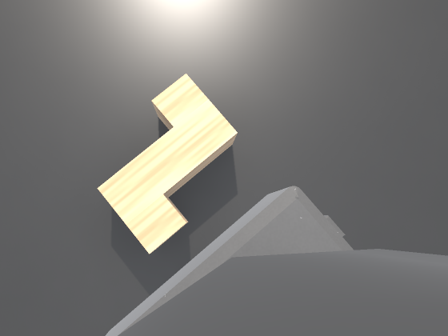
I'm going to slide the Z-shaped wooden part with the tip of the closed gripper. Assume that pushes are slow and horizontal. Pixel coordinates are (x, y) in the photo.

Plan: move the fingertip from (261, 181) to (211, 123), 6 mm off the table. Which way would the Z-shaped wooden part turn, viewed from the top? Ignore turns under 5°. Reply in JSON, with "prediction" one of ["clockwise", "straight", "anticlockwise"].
{"prediction": "anticlockwise"}
